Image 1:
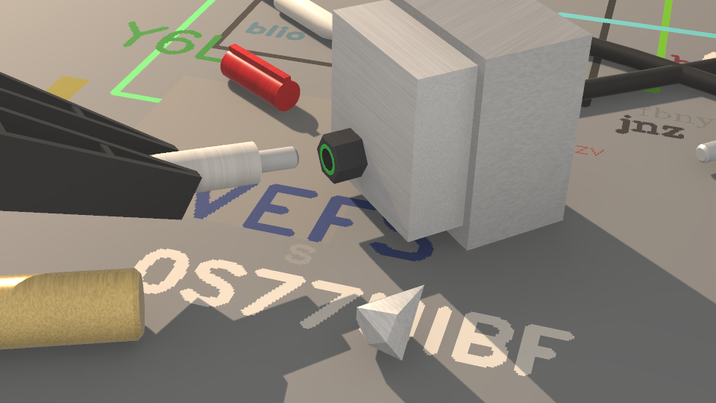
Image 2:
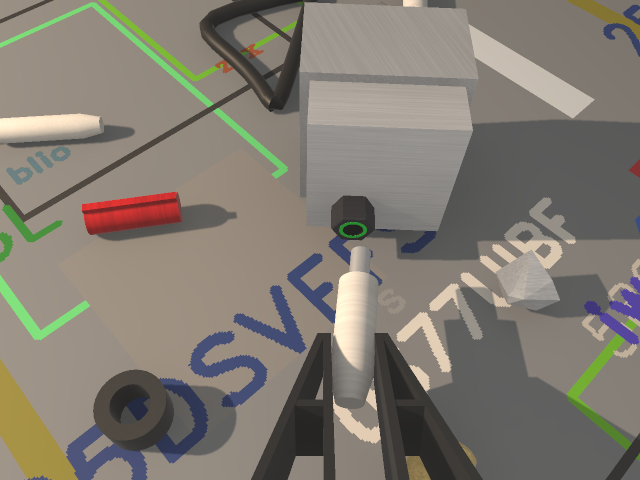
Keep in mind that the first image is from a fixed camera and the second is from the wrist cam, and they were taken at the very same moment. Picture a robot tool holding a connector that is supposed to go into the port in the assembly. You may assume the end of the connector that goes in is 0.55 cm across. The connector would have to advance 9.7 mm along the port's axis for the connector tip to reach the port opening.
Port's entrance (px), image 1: (327, 159)
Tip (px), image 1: (296, 156)
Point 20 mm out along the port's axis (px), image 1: (255, 178)
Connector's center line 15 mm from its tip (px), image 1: (239, 164)
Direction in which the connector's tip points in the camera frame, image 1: [0.91, -0.15, 0.39]
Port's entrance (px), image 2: (352, 230)
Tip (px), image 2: (361, 249)
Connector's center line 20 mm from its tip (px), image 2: (356, 311)
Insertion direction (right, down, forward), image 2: [0.03, -0.83, 0.55]
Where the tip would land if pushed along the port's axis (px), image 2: (360, 221)
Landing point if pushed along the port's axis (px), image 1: (330, 147)

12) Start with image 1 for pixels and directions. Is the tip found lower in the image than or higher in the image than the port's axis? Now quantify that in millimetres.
2.7 mm higher

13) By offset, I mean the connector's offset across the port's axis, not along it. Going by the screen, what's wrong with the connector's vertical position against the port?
It's high

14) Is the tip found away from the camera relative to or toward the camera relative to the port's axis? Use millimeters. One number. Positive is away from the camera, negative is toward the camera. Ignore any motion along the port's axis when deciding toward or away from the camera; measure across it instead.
-4.2

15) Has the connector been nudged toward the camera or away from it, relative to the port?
Toward it

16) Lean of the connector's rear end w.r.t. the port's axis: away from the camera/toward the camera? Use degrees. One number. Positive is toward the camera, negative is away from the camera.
-1

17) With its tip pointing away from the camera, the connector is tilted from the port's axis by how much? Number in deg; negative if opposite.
-1
